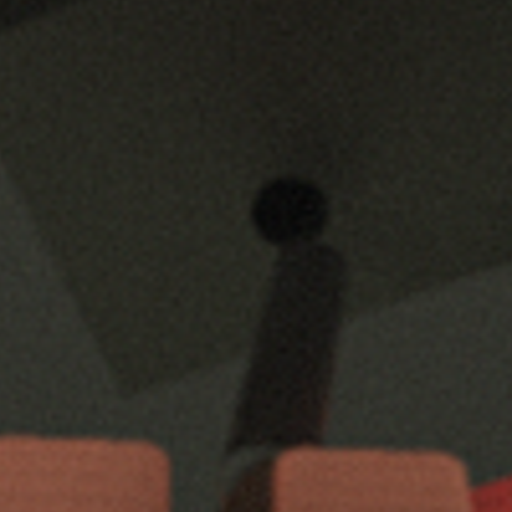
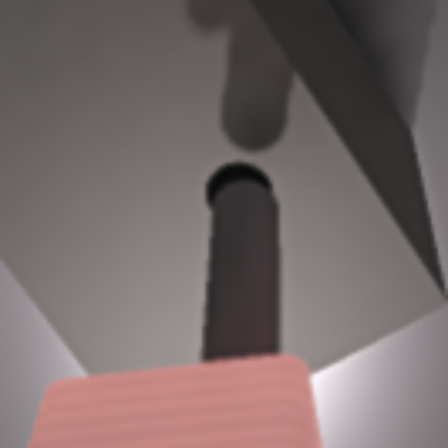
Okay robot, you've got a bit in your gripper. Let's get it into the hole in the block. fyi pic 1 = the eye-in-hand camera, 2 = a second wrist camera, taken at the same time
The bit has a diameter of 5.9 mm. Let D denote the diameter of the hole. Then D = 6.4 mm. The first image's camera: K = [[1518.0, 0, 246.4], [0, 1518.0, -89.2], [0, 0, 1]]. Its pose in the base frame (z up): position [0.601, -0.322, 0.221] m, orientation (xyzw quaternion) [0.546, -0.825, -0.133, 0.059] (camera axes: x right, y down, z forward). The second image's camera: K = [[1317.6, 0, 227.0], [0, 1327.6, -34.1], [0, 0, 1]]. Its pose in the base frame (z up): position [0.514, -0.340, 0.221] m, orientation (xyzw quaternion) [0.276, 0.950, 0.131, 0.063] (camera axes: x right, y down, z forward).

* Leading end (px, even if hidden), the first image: x=312, y=269
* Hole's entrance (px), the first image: x=289, y=213
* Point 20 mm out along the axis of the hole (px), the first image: x=283, y=351
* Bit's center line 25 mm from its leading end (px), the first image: x=268, y=474
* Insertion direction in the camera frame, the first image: [0.05, -0.28, 0.96]
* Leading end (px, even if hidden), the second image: x=245, y=207
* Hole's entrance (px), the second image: x=239, y=193
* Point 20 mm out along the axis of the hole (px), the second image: x=229, y=308
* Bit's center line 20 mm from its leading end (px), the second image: x=241, y=357
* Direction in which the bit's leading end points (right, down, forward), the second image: [0.03, -0.38, 0.92]
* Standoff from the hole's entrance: 6.7 mm
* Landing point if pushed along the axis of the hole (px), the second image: x=248, y=173
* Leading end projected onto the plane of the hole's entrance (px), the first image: x=312, y=227

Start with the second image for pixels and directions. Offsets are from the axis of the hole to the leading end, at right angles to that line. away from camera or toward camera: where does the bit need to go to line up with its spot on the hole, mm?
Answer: away from camera, 2.1 mm

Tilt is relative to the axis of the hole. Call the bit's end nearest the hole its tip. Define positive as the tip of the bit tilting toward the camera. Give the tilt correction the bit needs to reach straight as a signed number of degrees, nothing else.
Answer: -6

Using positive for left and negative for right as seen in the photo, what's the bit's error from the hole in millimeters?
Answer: -0.7 mm

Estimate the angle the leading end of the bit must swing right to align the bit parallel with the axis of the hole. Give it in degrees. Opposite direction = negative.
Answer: 1

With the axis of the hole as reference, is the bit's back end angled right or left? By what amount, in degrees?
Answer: Right, 1°

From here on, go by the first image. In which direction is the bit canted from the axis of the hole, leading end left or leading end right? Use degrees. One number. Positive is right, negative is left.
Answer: 6

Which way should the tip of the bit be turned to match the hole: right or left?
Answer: Left
